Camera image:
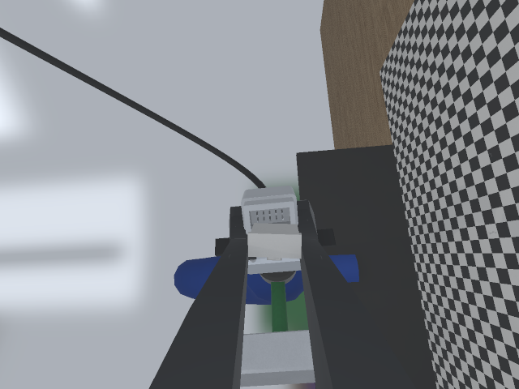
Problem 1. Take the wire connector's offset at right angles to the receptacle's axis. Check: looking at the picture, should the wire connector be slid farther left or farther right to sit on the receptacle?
Farther left

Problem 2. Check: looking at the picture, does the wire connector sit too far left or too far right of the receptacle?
Too far right

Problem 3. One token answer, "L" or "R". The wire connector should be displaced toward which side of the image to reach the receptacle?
L

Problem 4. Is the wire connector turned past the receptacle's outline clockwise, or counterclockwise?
clockwise

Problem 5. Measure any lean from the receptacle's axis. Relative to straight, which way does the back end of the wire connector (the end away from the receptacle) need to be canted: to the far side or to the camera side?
Far side

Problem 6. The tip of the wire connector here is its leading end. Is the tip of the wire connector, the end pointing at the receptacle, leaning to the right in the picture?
Yes

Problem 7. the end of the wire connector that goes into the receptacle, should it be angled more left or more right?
left

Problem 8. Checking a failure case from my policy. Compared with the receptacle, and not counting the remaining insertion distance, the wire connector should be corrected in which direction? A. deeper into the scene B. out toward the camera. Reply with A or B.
B

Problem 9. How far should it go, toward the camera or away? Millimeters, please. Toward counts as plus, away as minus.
+2 mm

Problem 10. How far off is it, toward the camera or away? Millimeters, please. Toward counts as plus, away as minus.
-2 mm
